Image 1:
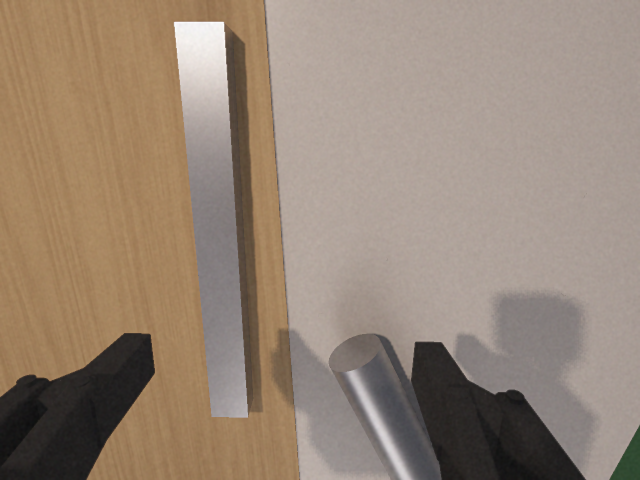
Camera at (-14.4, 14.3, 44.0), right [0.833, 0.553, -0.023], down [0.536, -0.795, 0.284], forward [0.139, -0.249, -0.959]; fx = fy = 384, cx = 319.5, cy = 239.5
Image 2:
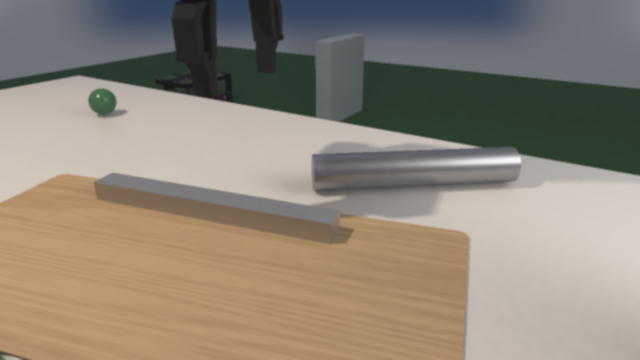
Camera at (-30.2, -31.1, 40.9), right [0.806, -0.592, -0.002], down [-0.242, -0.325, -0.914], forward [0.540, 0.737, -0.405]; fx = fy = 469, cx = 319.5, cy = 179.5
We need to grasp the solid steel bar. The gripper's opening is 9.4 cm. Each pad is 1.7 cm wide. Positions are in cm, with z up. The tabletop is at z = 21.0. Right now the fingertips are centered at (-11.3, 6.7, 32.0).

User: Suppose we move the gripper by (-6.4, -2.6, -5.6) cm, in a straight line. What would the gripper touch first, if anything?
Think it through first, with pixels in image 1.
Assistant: Path of the gripper's tip: (282, 358) to (157, 266)
Height above the table: 11.0 cm to 5.3 cm
Nothing is in the way.
Answer: Nothing
